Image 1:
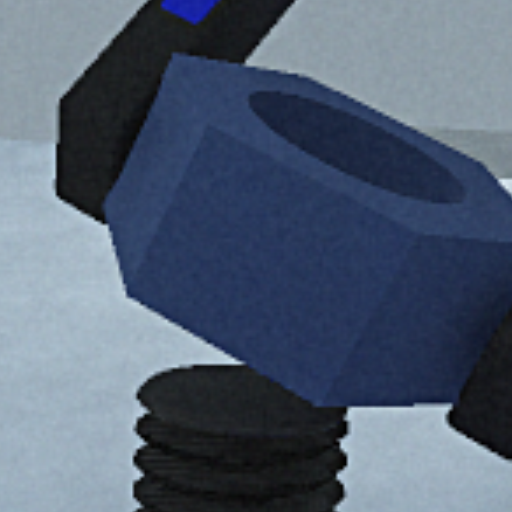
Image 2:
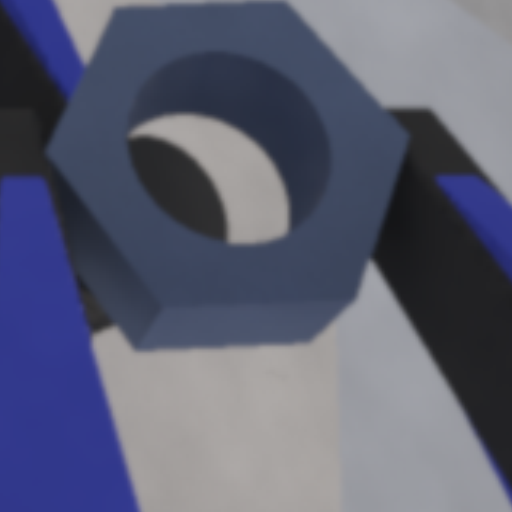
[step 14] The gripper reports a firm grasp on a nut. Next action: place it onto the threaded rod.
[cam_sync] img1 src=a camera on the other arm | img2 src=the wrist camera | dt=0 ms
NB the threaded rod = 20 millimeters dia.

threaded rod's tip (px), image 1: [241, 390]
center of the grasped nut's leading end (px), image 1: [270, 303]
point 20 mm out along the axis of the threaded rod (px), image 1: [252, 181]
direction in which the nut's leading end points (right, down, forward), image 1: [-0.33, 0.85, 0.41]
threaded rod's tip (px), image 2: [164, 211]
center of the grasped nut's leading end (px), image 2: [195, 201]
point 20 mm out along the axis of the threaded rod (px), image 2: [272, 159]
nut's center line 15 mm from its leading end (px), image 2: [224, 150]
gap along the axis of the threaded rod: 8.4 mm
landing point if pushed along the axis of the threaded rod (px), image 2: [152, 221]
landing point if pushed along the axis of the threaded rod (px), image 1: [265, 390]
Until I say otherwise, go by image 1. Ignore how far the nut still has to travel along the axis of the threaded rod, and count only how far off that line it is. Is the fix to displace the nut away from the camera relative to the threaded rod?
No
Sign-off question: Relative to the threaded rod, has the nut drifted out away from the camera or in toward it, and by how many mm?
Out away from the camera, 0.8 mm
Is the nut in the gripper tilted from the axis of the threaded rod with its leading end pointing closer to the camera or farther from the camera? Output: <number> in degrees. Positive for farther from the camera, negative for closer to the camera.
9
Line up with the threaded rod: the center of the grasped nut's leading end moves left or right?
left
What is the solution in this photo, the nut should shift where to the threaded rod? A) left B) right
A
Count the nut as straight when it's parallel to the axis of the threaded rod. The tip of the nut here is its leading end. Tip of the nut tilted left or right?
Left
